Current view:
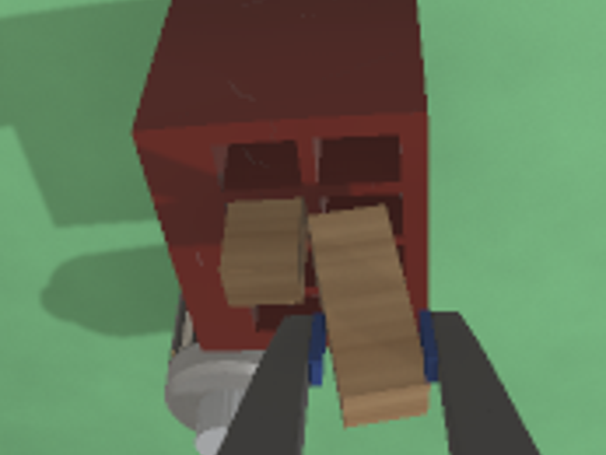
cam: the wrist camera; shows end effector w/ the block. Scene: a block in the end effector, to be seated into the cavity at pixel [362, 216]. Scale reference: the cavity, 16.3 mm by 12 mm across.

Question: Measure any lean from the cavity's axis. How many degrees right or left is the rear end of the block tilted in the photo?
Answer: 10° right.
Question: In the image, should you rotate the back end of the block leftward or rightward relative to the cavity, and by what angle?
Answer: Leftward, 10°
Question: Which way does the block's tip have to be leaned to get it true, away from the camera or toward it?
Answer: Away
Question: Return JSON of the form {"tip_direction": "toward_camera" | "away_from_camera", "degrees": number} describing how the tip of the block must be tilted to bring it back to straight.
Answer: {"tip_direction": "away_from_camera", "degrees": 5}
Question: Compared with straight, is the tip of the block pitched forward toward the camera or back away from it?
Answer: The tip is pitched forward toward the camera.
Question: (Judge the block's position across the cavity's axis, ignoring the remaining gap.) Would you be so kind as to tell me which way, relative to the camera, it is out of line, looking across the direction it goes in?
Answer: Toward the camera
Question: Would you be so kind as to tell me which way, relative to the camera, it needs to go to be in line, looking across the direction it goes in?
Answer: Away from the camera
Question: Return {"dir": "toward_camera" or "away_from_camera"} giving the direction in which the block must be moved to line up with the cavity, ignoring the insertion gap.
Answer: {"dir": "away_from_camera"}
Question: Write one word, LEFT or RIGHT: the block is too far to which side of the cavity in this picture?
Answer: LEFT
